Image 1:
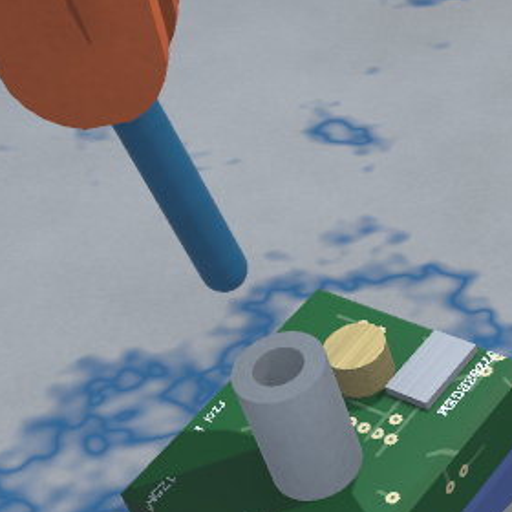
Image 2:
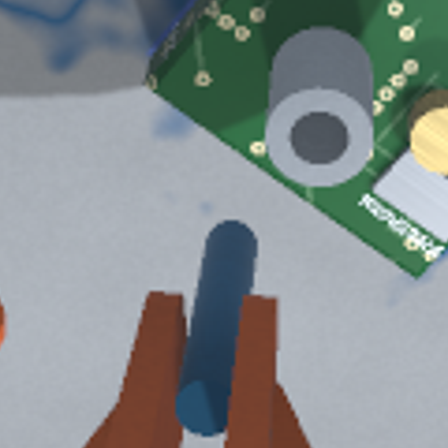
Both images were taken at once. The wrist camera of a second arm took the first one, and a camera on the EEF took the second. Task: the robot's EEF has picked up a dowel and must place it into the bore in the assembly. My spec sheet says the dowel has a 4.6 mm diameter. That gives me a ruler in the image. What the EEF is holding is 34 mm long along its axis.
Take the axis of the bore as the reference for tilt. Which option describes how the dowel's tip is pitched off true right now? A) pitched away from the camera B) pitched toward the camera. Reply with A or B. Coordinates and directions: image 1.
B
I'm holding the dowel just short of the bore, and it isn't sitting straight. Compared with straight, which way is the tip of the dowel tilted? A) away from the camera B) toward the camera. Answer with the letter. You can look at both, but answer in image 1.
B
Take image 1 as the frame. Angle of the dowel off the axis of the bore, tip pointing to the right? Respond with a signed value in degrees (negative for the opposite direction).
+6
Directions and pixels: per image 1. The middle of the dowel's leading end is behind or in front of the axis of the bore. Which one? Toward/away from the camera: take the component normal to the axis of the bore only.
In front
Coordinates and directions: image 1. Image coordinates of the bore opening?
(278, 366)
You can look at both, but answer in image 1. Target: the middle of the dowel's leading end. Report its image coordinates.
(233, 284)
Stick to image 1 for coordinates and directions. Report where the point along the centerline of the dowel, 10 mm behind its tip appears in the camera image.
(189, 207)
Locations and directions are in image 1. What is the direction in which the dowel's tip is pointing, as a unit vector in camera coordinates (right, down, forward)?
[0.33, 0.71, 0.62]
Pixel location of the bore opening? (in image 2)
(319, 138)
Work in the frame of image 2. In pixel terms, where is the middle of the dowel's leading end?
(232, 236)
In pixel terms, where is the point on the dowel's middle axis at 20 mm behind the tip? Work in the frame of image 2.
(218, 329)
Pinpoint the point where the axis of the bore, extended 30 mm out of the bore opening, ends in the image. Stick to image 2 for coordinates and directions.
(313, 290)
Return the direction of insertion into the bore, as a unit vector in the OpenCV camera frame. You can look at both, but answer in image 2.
[0.02, -0.28, 0.96]
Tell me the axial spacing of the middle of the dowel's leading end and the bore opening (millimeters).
18 mm
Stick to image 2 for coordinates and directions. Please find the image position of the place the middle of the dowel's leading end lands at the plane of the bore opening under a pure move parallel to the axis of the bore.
(243, 148)
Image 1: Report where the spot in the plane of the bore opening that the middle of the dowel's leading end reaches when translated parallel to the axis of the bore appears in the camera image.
(286, 415)
